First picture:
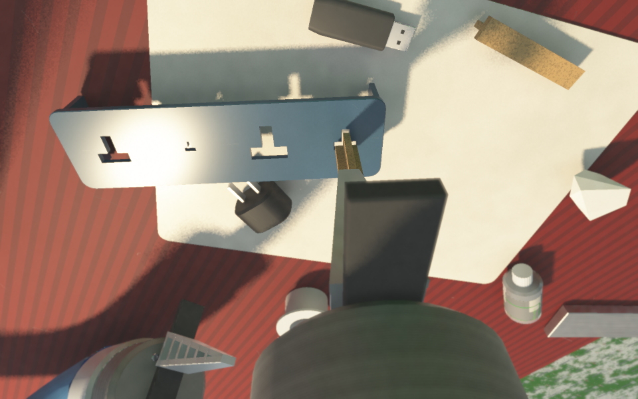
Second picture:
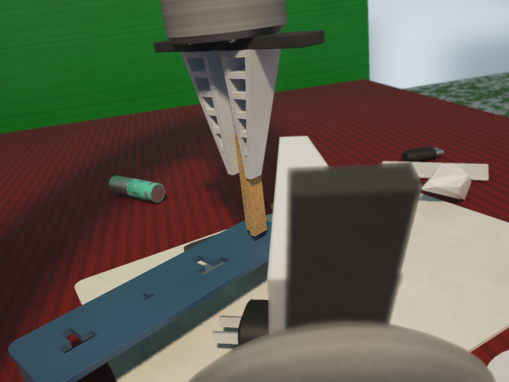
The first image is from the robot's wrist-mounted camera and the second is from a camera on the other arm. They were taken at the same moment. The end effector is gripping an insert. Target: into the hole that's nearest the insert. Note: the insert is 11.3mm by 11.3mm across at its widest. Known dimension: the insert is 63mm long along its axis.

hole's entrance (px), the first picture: (345, 139)
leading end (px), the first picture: (346, 142)
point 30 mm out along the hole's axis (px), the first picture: (351, 172)
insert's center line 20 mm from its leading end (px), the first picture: (349, 163)
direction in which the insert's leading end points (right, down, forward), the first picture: [-0.03, -0.63, 0.78]
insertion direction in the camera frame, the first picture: [-0.03, -0.63, 0.78]
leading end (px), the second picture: (254, 230)
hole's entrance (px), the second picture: (255, 234)
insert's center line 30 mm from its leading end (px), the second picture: (249, 187)
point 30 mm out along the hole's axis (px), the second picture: (249, 191)
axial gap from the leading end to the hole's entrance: 3 mm
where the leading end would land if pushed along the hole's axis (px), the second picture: (255, 234)
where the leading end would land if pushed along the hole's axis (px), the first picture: (345, 139)
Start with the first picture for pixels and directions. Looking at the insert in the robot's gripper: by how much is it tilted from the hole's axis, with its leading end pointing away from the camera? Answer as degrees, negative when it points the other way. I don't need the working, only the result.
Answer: 0
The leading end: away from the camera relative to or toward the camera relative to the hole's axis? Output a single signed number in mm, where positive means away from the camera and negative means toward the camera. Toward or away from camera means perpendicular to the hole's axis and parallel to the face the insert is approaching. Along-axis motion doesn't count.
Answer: 0
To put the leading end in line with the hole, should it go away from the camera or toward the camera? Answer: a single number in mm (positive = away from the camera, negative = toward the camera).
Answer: 0
